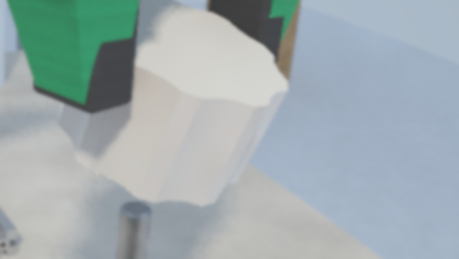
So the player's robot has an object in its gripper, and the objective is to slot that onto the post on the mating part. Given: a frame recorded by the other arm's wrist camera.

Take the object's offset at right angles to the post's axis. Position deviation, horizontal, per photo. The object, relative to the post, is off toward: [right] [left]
Right
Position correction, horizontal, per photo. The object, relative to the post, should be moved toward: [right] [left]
Left
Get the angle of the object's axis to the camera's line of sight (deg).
57
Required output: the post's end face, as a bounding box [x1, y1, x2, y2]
[123, 201, 149, 214]
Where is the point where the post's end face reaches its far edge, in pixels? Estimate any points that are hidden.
(136, 201)
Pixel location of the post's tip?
(136, 207)
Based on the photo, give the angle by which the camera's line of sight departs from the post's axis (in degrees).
61
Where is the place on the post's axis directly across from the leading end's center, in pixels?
(142, 139)
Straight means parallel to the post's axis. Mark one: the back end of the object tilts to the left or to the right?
right
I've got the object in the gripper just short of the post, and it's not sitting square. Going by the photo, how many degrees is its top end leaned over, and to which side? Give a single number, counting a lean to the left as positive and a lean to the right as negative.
-14°
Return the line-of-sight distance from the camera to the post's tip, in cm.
11.9 cm
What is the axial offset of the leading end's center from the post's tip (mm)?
14.5
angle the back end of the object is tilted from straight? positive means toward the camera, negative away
+12°
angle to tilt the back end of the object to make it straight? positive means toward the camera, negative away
-12°
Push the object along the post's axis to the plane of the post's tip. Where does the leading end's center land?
(143, 207)
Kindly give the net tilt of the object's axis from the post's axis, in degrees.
19
